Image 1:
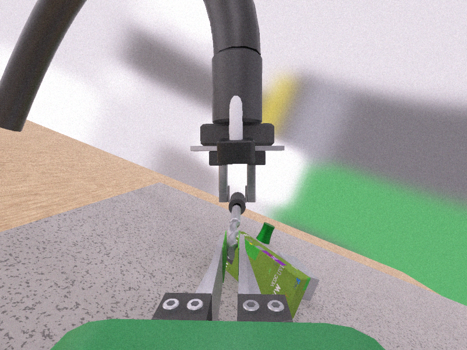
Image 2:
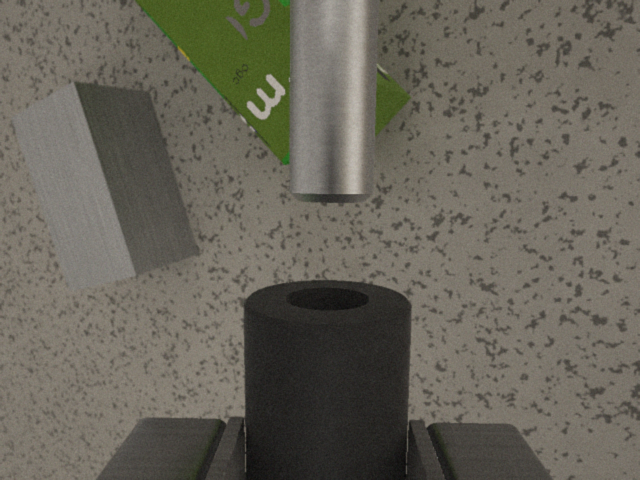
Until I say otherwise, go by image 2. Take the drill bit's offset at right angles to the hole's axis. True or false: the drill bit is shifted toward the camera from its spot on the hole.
True
